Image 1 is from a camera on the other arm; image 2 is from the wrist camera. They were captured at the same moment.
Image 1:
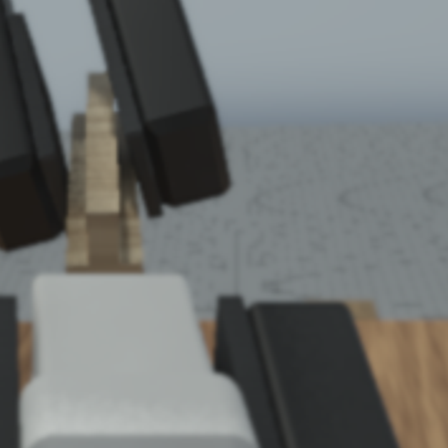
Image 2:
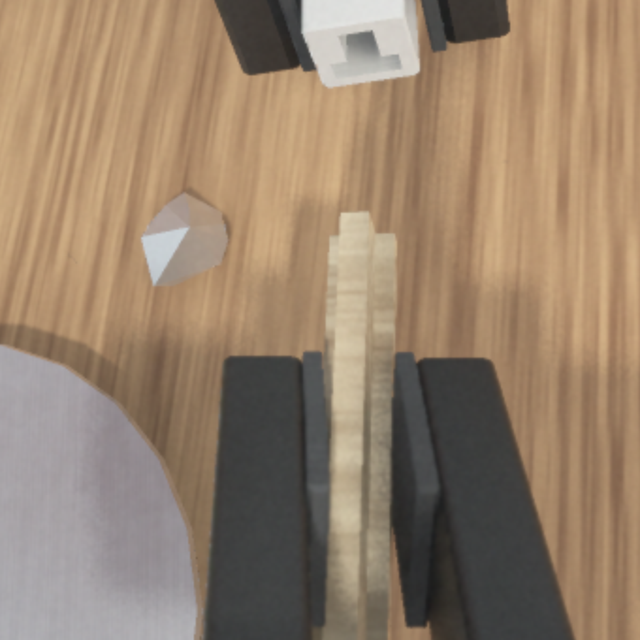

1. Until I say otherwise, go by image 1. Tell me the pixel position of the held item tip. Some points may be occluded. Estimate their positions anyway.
(103, 248)
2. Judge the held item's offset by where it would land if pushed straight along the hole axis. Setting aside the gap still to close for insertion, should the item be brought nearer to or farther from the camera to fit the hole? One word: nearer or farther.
nearer
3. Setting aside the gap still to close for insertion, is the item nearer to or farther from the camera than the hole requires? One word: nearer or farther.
farther
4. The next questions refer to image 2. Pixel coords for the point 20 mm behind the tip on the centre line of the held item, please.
(355, 374)
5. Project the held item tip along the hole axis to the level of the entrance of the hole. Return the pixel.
(354, 60)
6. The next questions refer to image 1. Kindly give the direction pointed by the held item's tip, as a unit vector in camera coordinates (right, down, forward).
[-0.06, 0.28, -0.96]
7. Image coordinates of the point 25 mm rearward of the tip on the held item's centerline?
(102, 173)
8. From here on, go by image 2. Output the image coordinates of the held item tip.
(359, 227)
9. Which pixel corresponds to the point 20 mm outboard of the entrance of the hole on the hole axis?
(366, 178)
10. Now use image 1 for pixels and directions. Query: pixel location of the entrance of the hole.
(108, 343)
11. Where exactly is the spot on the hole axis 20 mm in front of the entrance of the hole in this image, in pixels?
(95, 261)
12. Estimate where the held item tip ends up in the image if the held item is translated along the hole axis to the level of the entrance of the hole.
(122, 354)
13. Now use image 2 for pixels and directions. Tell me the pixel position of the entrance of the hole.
(362, 53)
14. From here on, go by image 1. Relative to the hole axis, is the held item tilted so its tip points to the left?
Yes
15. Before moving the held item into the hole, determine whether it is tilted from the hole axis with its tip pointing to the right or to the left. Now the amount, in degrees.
3° left
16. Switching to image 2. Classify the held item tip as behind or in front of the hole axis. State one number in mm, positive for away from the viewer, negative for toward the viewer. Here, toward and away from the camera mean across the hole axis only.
+1.3
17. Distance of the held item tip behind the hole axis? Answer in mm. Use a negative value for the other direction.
+1.3
